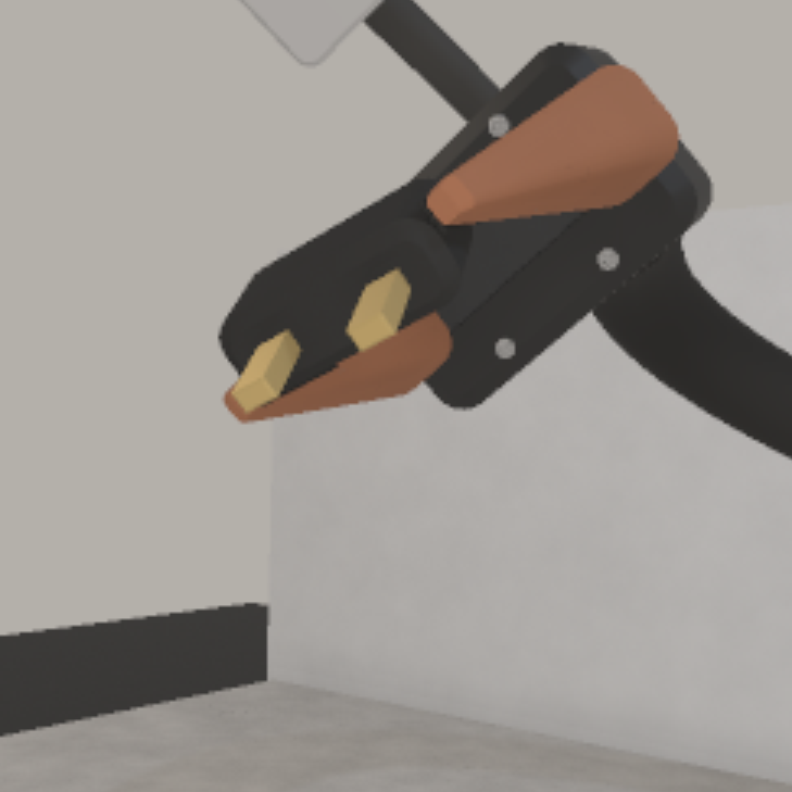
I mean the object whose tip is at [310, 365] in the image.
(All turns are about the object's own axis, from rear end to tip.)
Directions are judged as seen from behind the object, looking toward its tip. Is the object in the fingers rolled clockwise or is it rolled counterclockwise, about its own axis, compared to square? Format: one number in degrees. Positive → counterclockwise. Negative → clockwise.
14
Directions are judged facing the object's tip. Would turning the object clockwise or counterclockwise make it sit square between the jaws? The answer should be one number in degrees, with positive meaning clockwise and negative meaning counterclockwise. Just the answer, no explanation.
-14
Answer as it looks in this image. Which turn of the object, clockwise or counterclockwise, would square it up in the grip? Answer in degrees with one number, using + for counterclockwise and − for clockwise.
14
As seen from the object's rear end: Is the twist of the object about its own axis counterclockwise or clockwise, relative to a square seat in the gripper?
Counterclockwise
